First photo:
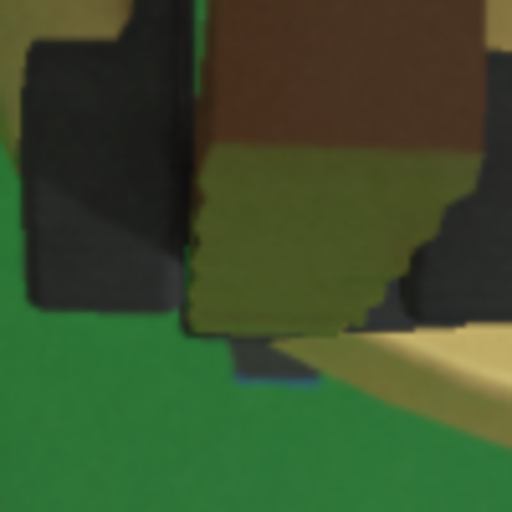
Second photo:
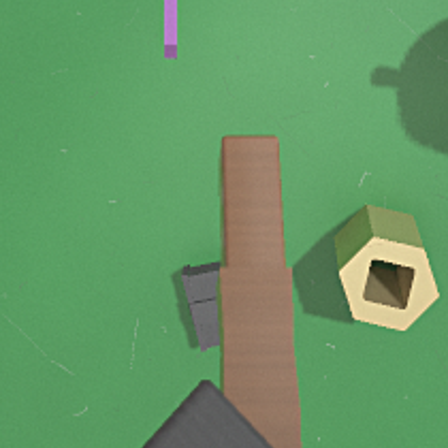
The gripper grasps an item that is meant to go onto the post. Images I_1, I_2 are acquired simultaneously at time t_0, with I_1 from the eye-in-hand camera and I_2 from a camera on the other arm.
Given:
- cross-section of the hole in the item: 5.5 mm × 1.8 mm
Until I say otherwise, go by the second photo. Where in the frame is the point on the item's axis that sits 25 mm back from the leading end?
(257, 388)
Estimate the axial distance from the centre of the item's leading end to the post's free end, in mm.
11.6 mm
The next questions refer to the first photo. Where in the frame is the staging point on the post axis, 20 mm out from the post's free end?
(272, 133)
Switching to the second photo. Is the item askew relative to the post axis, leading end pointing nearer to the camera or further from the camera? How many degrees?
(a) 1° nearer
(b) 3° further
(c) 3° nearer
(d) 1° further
b
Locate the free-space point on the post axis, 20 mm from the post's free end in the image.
(170, 224)
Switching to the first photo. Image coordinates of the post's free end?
(273, 183)
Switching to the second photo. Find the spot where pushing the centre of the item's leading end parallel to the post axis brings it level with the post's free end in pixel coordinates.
(244, 52)
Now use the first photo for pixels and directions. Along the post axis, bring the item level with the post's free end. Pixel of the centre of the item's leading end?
(268, 306)
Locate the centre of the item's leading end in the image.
(267, 287)
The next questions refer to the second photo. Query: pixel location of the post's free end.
(170, 51)
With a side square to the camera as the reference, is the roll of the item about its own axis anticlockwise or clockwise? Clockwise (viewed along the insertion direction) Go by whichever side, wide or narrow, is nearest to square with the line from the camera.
Clockwise
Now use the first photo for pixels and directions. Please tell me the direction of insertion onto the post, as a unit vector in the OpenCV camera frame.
[0.03, 0.17, 0.99]
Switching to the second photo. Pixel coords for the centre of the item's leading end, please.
(247, 148)
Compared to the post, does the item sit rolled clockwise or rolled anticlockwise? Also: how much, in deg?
0°
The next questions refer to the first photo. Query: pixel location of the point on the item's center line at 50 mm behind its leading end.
(310, 167)
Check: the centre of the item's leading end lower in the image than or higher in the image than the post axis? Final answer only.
Lower
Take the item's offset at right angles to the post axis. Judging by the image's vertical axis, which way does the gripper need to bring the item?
Up
